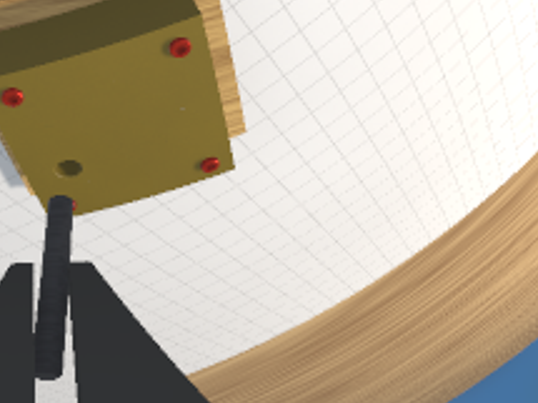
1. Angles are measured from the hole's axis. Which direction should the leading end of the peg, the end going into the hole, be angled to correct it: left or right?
left
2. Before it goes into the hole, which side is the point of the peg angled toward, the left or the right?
It's angled toward the right.
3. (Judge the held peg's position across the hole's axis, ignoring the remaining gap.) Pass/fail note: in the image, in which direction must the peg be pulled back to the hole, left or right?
Right
